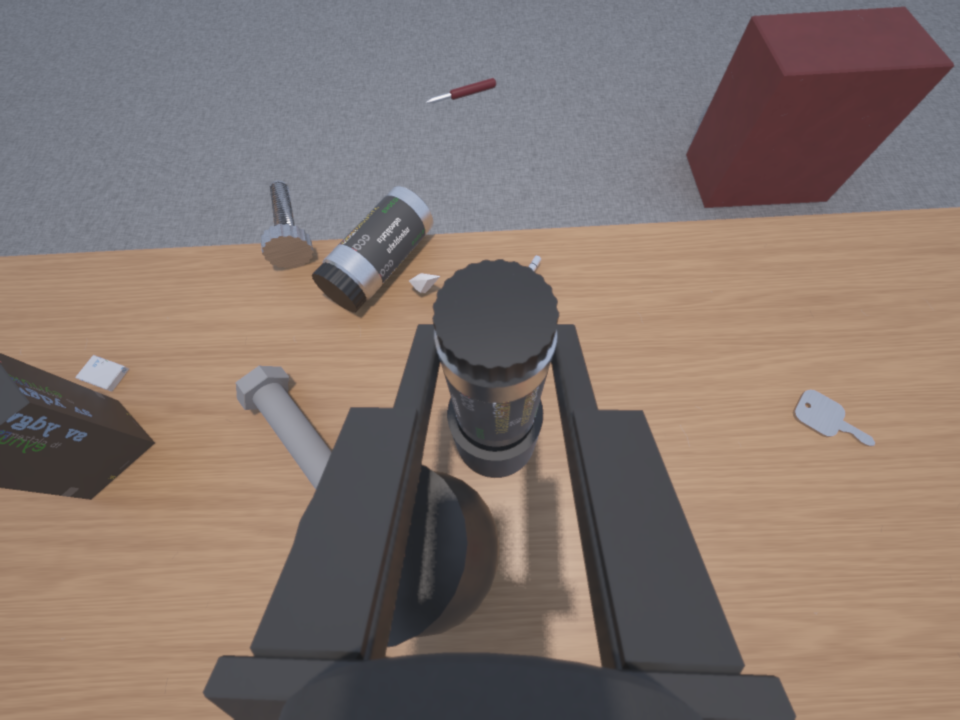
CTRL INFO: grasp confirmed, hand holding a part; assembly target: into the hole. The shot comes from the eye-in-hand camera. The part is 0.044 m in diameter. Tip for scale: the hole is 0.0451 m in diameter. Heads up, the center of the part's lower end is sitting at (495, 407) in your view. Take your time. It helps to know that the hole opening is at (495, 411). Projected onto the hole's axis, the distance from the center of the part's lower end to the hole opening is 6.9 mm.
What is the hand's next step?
It's lined up and straight, so slide it straight in.
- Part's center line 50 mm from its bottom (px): (495, 371)
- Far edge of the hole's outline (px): (494, 375)
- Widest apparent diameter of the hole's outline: 80 px
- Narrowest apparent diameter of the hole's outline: 76 px
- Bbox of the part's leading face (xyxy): [459, 374, 532, 443]
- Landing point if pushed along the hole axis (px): (495, 411)
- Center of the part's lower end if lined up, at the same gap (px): (495, 408)
